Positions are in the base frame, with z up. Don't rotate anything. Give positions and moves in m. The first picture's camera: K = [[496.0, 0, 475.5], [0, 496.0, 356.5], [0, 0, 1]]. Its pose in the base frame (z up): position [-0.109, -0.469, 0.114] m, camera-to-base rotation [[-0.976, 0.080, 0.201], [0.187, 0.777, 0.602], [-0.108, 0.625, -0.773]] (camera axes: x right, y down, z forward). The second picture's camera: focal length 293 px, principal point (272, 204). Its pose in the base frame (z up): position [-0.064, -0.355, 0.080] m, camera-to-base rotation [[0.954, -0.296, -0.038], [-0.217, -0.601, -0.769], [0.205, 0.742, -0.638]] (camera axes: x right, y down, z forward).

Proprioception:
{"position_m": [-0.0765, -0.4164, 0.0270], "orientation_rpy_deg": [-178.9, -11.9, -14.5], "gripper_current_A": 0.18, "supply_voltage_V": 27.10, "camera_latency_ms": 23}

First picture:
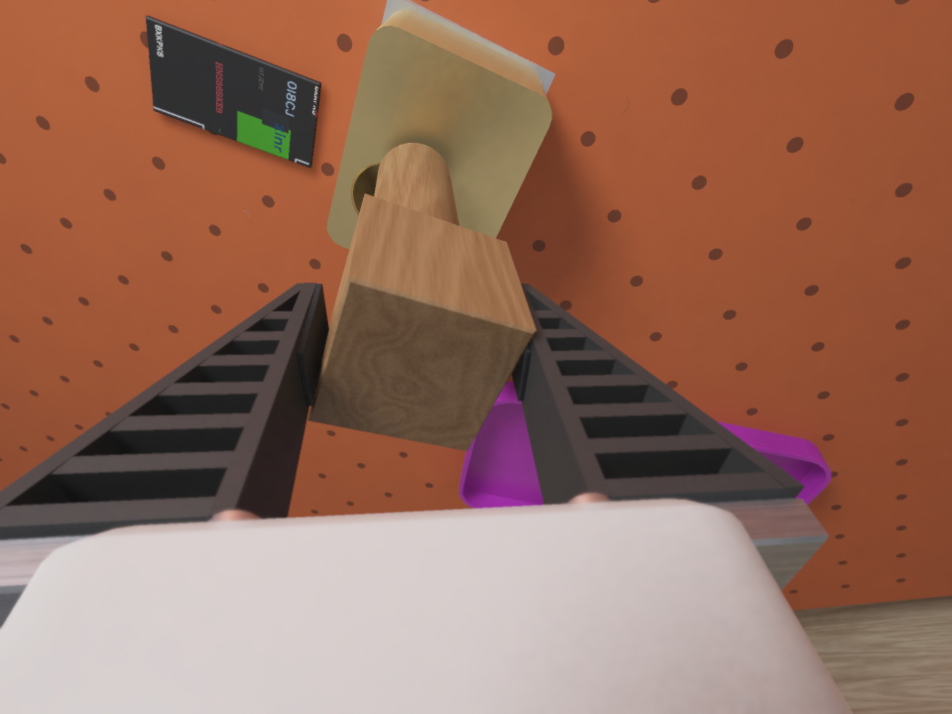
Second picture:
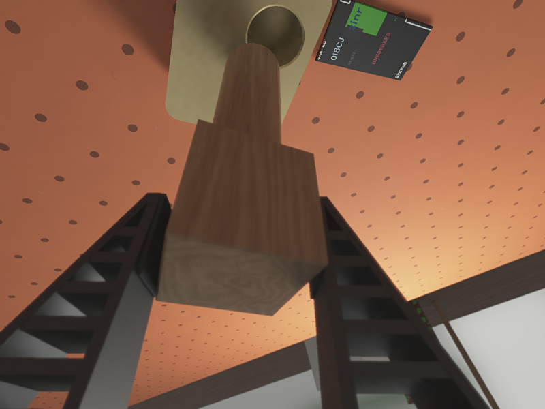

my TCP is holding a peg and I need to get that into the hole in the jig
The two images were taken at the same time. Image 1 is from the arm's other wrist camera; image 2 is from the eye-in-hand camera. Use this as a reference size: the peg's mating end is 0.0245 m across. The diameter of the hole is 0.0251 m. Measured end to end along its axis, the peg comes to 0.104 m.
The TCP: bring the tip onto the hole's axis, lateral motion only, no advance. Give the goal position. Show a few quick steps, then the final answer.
Now at [-0.0765, -0.4164, 0.0270]
Move by [0.0129, 0.0076, 0.0007]
x: -0.0765 + 0.0129 = -0.0636
y: -0.4164 + 0.0076 = -0.4088
z: 0.0270 + 0.0007 = 0.0277
=> [-0.0636, -0.4088, 0.0277]
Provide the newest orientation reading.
[-178.9, -11.9, -14.5]
